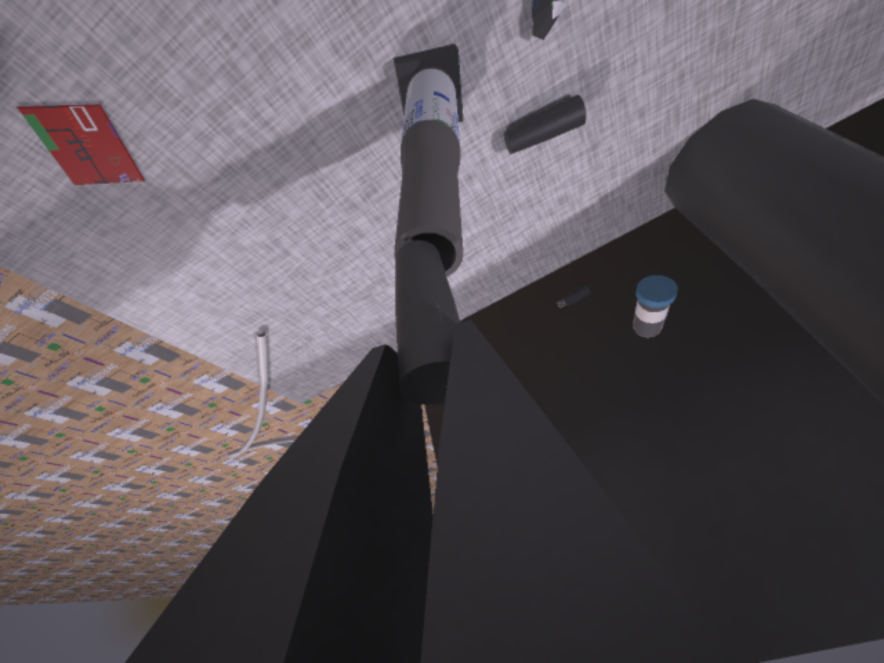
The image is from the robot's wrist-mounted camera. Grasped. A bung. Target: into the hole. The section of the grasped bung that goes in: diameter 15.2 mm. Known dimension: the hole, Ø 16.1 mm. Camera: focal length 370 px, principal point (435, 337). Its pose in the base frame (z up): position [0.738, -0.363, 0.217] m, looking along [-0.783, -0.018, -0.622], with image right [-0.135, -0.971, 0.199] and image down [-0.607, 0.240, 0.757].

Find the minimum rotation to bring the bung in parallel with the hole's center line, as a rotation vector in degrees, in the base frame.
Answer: [-8, -2, 0]
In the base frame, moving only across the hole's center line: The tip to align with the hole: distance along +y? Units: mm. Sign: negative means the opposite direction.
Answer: -2.9
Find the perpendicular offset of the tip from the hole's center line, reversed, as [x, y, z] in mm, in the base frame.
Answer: [-1.7, -2.9, 0.6]
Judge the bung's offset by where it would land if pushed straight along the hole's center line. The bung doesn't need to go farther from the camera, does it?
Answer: Yes, it does.
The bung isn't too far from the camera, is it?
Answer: No, it isn't.
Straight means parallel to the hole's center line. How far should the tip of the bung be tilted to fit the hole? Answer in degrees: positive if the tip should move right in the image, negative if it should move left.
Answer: +7.3°
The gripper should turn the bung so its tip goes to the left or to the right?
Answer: So the tip goes to the right.
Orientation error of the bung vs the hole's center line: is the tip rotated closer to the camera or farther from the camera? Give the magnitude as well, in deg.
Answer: 3.3° farther
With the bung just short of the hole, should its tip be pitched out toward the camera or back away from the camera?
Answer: Out toward the camera
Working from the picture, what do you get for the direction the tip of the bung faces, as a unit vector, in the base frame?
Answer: [-0.03, -0.07, -1.00]
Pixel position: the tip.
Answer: (417, 259)
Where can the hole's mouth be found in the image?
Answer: (428, 255)
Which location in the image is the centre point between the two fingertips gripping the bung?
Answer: (435, 351)
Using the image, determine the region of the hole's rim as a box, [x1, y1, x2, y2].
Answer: [401, 232, 456, 275]
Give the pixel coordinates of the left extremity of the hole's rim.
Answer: (401, 254)
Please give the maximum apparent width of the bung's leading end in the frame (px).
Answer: 44
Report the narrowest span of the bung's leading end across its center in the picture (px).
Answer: 36
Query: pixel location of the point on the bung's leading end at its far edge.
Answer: (417, 276)
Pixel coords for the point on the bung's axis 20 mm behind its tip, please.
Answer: (425, 308)
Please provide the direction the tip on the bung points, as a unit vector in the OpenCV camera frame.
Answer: [-0.13, -0.75, 0.65]
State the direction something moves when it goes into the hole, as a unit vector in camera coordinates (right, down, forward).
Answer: [0.00, -0.79, 0.61]
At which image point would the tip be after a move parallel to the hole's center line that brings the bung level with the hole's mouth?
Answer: (417, 252)
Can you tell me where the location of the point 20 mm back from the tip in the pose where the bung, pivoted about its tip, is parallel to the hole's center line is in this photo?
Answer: (415, 312)
